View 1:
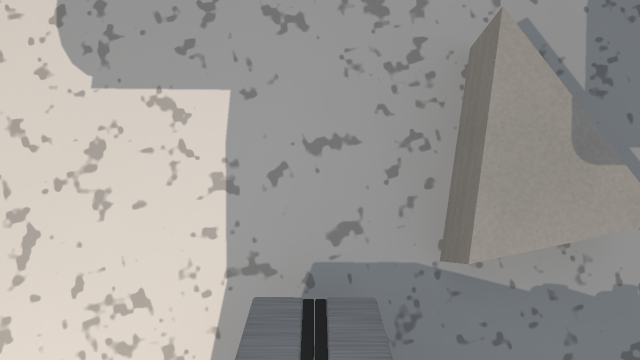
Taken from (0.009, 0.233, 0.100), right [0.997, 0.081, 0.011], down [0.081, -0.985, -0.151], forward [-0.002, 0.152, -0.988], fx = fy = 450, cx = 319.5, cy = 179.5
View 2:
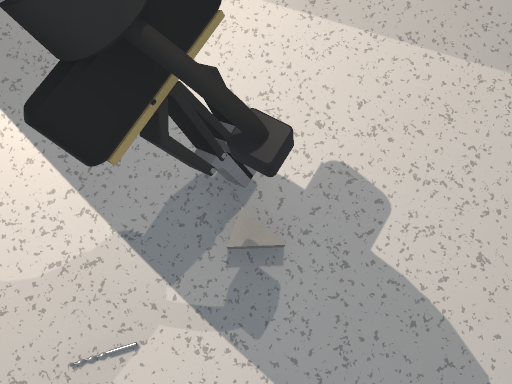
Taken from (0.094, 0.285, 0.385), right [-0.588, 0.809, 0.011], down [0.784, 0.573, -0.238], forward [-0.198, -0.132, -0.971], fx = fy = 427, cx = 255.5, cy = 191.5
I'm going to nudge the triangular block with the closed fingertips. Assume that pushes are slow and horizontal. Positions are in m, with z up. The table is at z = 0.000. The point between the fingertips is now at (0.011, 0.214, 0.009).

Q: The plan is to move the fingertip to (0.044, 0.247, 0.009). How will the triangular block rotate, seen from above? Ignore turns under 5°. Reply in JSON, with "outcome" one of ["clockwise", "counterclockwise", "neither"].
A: {"outcome": "counterclockwise"}
